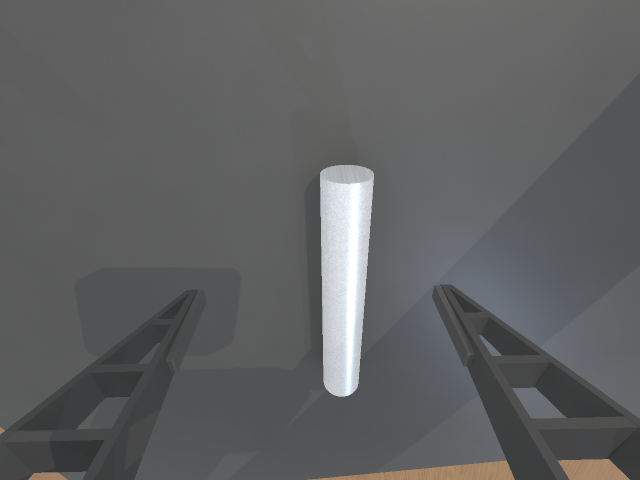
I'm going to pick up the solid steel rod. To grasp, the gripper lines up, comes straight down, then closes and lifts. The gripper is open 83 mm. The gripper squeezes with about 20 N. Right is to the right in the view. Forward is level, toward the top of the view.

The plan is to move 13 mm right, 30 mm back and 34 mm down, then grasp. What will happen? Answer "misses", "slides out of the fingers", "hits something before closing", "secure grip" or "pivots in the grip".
secure grip

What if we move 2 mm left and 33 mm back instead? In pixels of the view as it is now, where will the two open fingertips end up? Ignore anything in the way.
[215, 356] and [412, 351]

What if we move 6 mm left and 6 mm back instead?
[193, 307] and [414, 303]

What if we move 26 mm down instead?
[222, 255] and [414, 251]
